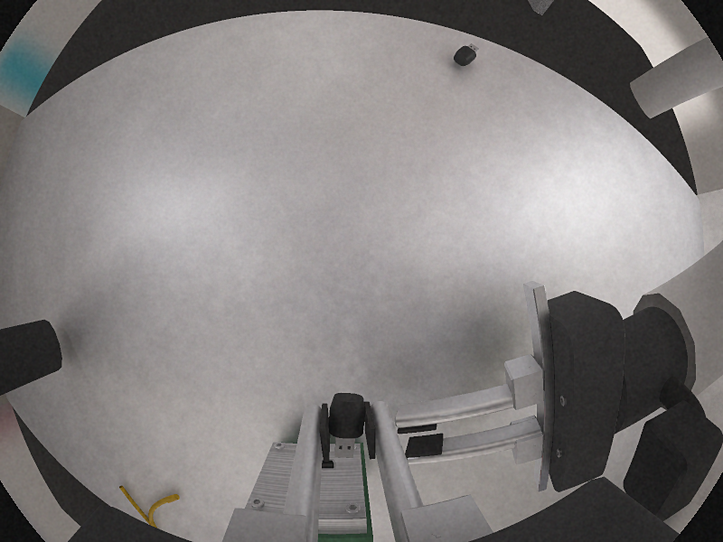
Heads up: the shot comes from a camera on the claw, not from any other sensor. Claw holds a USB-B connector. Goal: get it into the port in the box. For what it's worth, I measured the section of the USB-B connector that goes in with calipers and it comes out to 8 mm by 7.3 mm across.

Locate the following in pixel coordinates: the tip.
x=343, y=453
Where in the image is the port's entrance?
x=326, y=464
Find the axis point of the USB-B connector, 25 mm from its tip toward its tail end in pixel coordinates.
x=347, y=405
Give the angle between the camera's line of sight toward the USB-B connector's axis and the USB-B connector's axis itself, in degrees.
57°
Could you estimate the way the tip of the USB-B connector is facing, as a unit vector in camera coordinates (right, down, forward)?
[-0.09, 0.99, -0.14]
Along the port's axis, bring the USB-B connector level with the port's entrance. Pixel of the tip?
x=346, y=486
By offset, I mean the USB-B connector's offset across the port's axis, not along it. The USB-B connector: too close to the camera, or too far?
Too close
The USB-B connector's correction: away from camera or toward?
Away from the camera.
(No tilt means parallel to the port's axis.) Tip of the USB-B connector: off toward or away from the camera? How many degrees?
Toward, 6°
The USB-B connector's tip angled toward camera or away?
toward
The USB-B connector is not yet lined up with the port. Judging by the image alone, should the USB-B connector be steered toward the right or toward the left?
Toward the left
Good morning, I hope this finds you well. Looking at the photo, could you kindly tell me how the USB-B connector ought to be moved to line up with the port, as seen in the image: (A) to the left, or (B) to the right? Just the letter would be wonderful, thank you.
A
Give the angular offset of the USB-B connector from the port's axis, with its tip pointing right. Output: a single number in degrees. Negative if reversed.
-8
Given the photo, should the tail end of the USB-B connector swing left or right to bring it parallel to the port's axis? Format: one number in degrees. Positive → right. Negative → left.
-8
